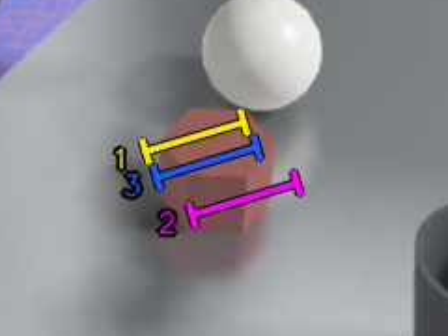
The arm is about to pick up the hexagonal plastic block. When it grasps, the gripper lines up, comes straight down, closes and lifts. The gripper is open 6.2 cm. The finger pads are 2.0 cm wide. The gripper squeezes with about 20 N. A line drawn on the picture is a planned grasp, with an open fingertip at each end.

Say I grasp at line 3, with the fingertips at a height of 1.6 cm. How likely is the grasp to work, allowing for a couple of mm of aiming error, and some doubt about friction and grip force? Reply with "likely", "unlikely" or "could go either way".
likely
